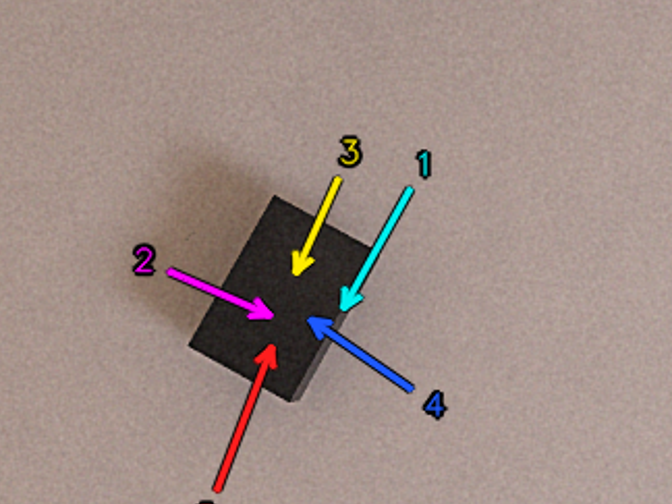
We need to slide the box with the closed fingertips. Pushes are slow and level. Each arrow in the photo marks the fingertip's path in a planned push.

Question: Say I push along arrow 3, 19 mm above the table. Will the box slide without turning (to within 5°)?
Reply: Yes.

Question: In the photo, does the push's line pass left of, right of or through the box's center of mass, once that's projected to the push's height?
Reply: Through it

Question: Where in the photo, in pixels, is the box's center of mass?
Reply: (287, 299)
